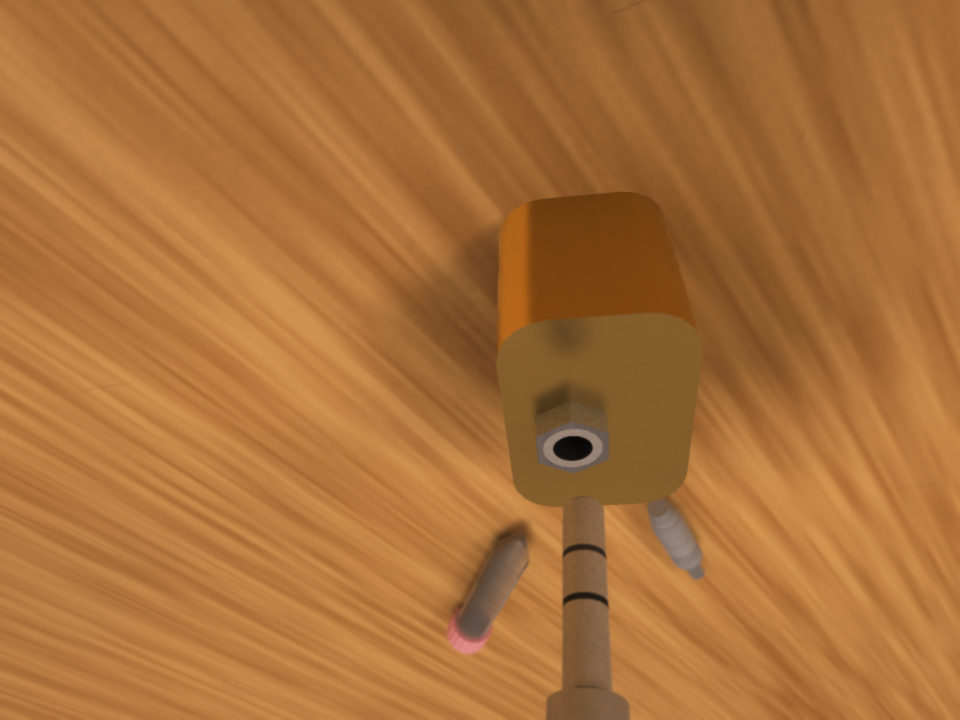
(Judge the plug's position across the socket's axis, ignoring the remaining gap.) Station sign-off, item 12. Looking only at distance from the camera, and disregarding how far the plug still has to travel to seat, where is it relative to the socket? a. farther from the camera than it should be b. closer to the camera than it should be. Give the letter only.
b
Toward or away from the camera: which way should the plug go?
Away from the camera
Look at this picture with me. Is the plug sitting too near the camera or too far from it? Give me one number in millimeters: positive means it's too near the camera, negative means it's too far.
+4.1 mm
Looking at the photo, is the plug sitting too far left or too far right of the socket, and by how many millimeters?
Too far right, 0.9 mm
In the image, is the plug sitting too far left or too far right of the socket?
Right
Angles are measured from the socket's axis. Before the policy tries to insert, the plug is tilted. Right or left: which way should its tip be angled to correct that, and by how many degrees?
Left, 3 degrees
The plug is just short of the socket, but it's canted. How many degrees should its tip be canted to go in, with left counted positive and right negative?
+3°
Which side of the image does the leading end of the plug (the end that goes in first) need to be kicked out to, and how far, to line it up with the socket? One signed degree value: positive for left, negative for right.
3°
